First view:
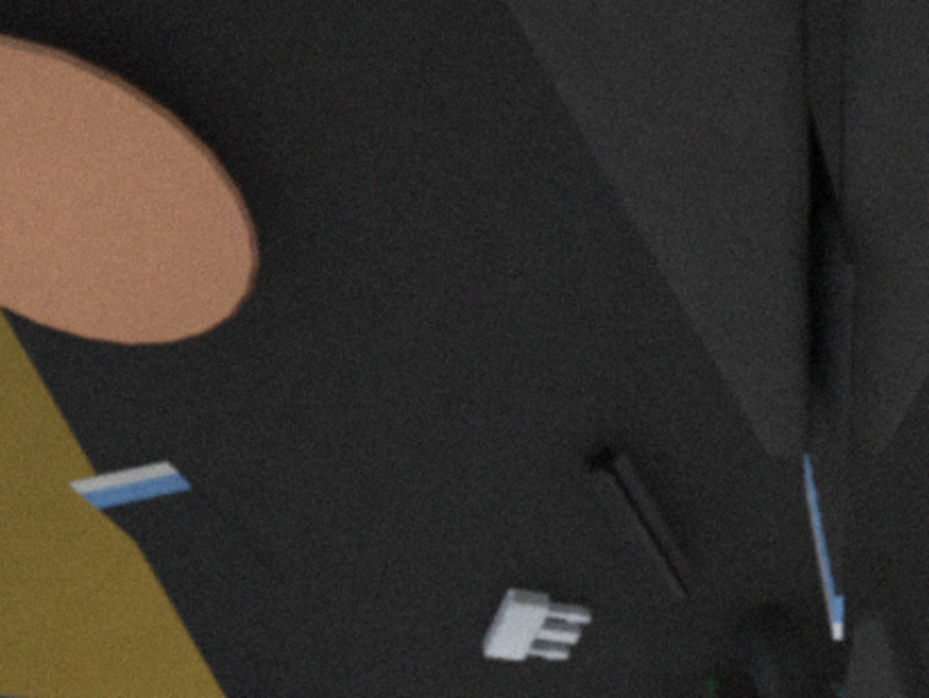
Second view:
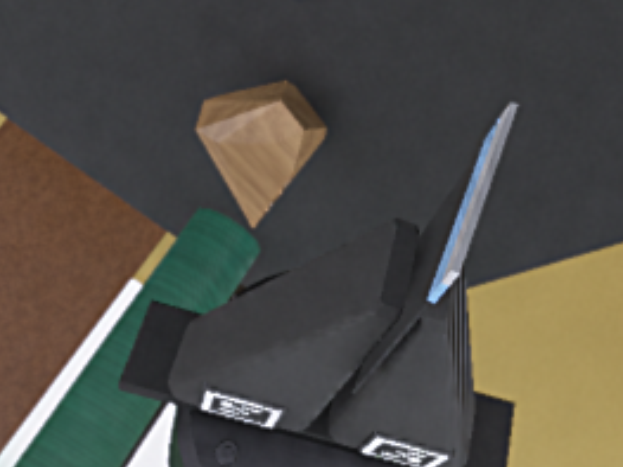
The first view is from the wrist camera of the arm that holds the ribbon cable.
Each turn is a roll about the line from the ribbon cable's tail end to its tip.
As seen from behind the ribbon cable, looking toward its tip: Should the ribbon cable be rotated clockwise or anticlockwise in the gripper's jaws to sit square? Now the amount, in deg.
9 degrees clockwise

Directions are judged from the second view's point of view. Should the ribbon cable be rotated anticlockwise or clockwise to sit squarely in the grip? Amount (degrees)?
9 degrees anticlockwise

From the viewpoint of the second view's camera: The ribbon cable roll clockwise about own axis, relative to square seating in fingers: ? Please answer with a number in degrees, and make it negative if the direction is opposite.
9

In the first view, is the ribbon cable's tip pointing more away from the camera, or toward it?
Away

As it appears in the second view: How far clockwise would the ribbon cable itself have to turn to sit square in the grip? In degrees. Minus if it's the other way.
-9
